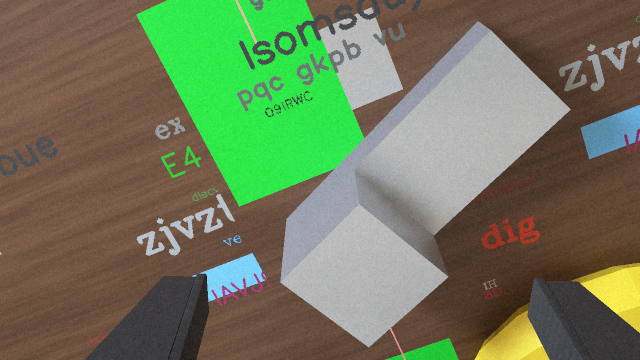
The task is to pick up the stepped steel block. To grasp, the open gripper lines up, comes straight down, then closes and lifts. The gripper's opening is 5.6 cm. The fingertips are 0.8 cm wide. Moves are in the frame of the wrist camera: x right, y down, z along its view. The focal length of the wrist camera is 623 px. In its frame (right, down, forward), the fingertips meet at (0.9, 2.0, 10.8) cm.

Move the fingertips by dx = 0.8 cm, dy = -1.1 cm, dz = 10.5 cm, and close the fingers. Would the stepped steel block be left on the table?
Yes

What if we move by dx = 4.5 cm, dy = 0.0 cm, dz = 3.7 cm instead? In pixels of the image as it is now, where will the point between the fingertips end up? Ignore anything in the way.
(550, 265)

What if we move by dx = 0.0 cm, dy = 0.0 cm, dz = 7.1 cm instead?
(349, 248)

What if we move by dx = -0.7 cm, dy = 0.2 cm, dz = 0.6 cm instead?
(328, 298)

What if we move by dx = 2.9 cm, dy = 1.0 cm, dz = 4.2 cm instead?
(475, 305)

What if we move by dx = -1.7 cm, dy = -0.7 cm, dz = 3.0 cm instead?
(284, 238)
